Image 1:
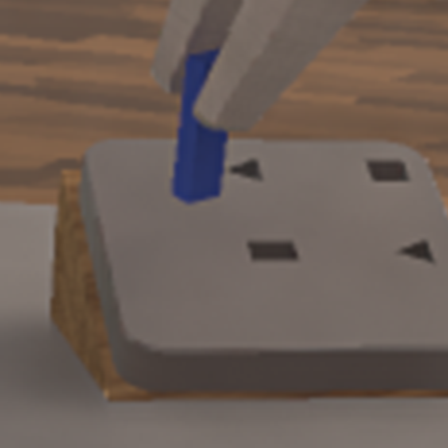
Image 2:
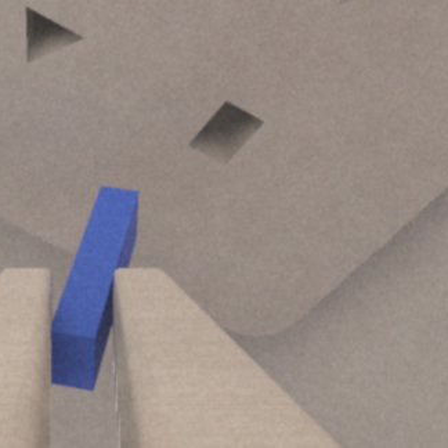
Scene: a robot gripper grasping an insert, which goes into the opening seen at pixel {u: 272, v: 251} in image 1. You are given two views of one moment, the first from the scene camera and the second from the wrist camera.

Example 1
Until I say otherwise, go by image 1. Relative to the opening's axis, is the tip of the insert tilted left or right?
Right

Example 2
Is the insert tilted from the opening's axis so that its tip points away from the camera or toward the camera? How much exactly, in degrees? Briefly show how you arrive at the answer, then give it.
Tip at (195, 195)
30 mm back along its center line: (212, 56)
If it were straight, that would be at (214, 67)
The difference has a component of 12.1 px away from the camera
At about 2.5 px/mm, that's 12.1 / 2.5 = 4.8 mm
Its rear end leans asin(4.8 / 30) = 9° that way, so its tip points toward the camera
So: Toward, 9°

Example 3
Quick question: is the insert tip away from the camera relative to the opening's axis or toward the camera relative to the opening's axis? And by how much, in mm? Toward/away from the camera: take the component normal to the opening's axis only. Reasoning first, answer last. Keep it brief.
Image 1: tip at (195, 195), opening at (272, 251)
Image 2: tip at (118, 212), opening at (225, 133)
Let g be the gap along the axis, d the offset away from image 1's camera, and s the offset to the right in image 1
s ≈ -17.1 mm
In image 1 it looks 8.7 mm out along the axis: 0.84 g + 0.55 d + 0.01 s = 8.7
In image 2 it looks 10.7 mm out along the axis: 0.61 g - 0.62 d - 0.49 s = 10.7
Solving: g = 7.9 mm, d = 4.0 mm
So: Away, 4.0 mm

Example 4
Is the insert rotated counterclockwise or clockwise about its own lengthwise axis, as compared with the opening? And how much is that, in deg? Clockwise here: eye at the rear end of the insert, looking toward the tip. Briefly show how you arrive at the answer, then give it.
Across its tip, its midline runs from (179, 199) to (211, 191)
Matched to the opening, that would run from (175, 195) to (216, 195)
So it's rolled about 31° counterclockwise
So: Counterclockwise, 31°
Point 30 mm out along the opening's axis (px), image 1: (293, 124)
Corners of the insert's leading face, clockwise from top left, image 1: (170, 194), (202, 186), (220, 196), (188, 204)
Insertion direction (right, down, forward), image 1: [-0.15, 0.92, 0.37]
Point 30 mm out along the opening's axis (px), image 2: (234, 285)
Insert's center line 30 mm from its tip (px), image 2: (71, 360)
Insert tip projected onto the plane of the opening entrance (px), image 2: (121, 177)
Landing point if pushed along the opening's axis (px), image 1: (191, 228)

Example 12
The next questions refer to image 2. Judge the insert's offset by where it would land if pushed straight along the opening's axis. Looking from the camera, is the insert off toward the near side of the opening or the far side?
Far side

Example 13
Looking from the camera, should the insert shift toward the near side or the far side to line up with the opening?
Near side

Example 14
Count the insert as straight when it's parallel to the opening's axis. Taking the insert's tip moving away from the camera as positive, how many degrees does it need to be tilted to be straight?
-6°

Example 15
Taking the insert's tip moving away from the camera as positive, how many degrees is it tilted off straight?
6°
